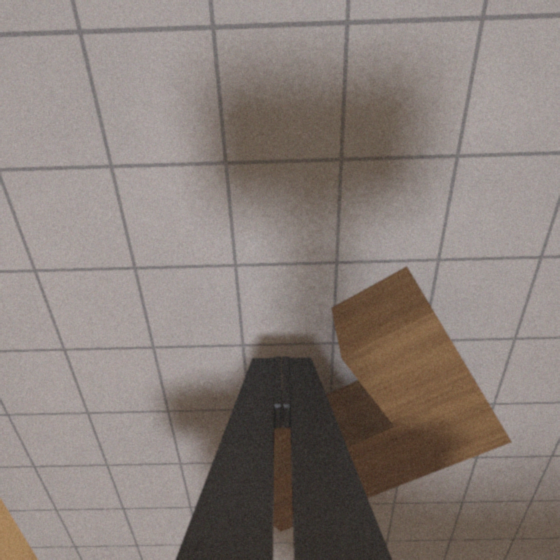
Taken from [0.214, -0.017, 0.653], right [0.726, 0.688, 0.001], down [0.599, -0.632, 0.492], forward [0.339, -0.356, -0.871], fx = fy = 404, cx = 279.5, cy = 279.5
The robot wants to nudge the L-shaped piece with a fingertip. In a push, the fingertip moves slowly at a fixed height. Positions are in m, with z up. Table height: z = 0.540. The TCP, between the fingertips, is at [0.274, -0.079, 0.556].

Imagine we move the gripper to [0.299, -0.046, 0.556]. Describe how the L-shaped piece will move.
It slides, and turns clockwise by about 30° (seen from above).
